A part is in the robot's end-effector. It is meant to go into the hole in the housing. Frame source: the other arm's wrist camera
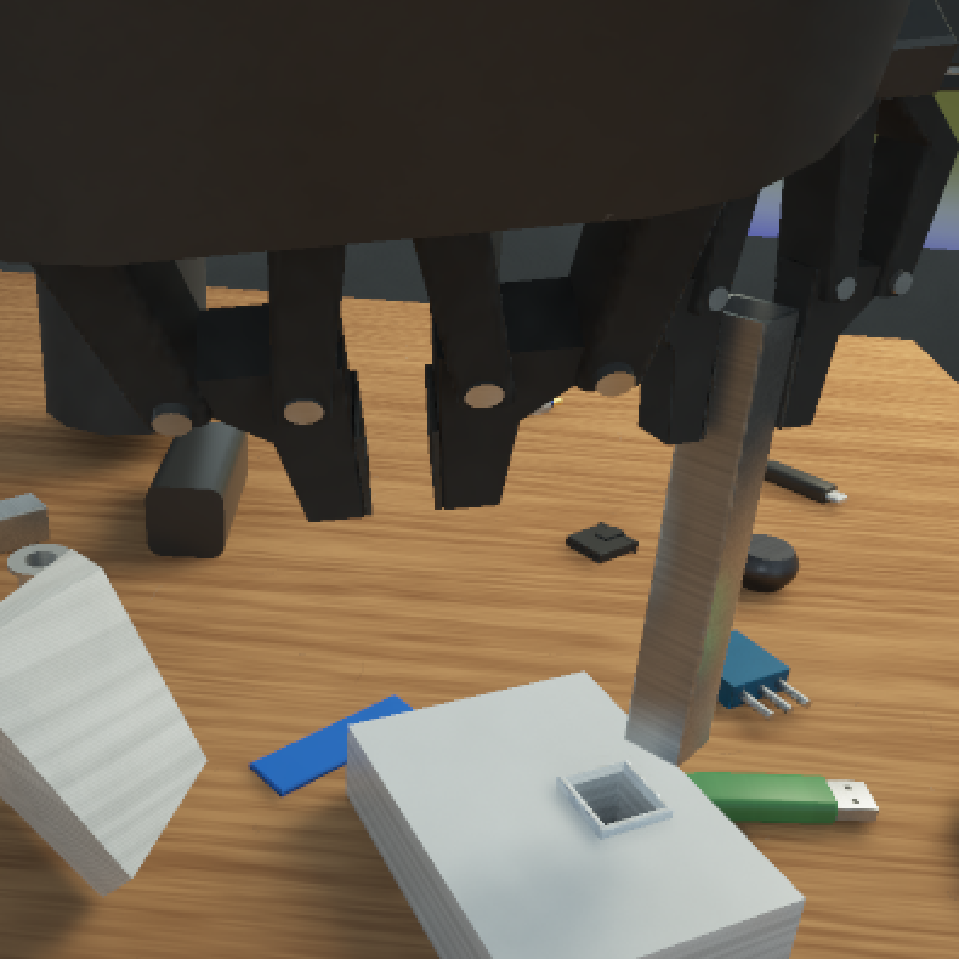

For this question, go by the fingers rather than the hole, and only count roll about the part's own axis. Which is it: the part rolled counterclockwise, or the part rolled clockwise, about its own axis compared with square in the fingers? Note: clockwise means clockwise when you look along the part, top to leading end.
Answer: Counterclockwise
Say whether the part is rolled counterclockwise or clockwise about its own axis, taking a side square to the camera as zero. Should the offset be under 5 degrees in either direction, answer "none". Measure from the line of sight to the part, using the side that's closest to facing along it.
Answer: Clockwise
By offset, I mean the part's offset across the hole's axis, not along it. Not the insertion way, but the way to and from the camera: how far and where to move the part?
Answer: 4.9 mm farther from the camera
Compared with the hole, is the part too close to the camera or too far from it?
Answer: Too close
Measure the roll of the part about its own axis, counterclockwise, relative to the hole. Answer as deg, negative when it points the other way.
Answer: 23.9
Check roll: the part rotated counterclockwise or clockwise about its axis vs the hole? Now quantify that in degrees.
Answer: Counterclockwise, 23.9 degrees
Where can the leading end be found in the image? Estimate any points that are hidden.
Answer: (666, 738)
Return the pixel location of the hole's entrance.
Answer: (614, 792)
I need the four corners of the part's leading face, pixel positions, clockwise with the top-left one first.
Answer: (622, 738), (655, 711), (710, 739), (678, 768)
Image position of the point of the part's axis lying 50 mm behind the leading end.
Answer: (701, 554)
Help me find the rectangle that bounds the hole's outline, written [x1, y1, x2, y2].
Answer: [571, 766, 657, 820]
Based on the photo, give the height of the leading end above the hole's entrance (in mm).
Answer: 23.3 mm
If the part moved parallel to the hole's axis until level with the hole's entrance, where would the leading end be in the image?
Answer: (651, 814)
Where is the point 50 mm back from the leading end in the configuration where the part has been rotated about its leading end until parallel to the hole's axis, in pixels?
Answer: (701, 554)
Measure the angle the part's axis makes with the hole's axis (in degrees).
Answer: 0.0 degrees
